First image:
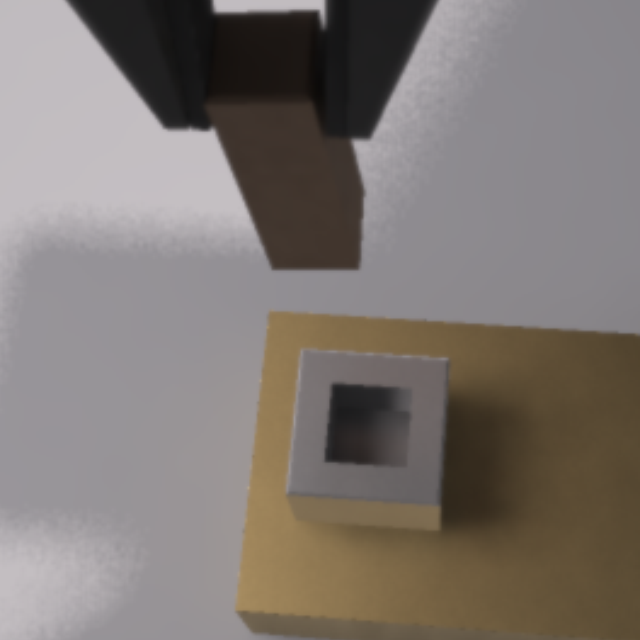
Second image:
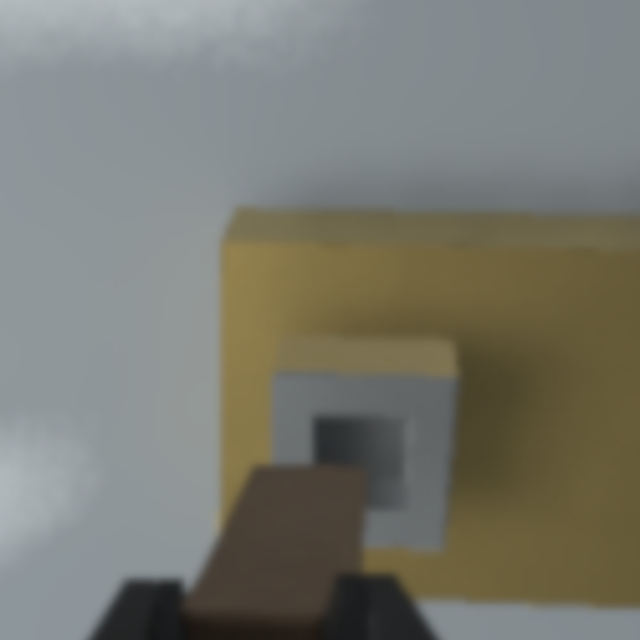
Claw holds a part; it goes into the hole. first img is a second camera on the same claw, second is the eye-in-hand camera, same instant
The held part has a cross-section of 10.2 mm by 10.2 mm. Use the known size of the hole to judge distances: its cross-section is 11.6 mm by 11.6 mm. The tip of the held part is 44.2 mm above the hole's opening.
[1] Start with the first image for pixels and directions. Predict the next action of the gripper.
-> Tilt the part's rear end 4° right and 4° closer to the camera, pivoting on its tip. Roll it 2° clockwise, as seen from its rear end. Shift the part 2.3 mm right and 10.9 mm closer to the camera. Then push it straight in.
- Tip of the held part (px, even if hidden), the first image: (319, 231)
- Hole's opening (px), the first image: (368, 424)
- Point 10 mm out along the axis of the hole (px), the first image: (365, 404)
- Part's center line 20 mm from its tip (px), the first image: (291, 145)
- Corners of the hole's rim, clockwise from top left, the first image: (331, 382), (412, 388), (406, 467), (324, 461)
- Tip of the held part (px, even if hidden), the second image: (310, 517)
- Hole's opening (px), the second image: (360, 463)
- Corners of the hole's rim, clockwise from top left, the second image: (313, 414), (412, 417), (406, 510), (310, 507)
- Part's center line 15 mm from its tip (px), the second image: (289, 573)
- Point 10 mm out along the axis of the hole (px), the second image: (359, 492)
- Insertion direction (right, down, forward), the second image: [0.11, -0.45, 0.89]
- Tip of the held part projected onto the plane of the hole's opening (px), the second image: (323, 379)
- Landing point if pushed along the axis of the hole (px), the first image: (341, 355)
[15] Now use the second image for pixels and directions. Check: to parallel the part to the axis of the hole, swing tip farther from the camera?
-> No
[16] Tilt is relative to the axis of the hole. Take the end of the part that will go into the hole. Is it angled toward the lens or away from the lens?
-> Away from the lens
